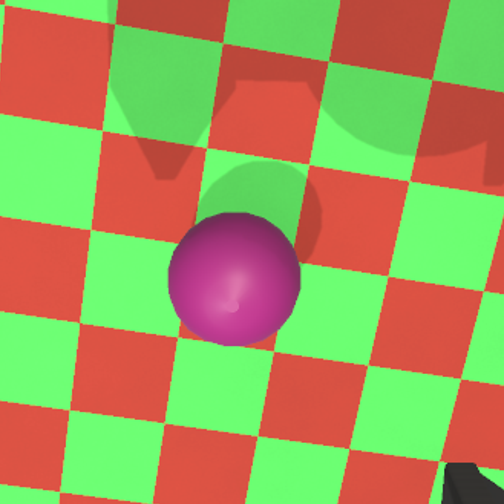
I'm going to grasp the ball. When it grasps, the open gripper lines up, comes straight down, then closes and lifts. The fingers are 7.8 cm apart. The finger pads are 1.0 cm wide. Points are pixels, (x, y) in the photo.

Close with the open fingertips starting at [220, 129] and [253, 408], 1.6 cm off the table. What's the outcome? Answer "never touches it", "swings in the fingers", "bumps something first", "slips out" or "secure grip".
secure grip
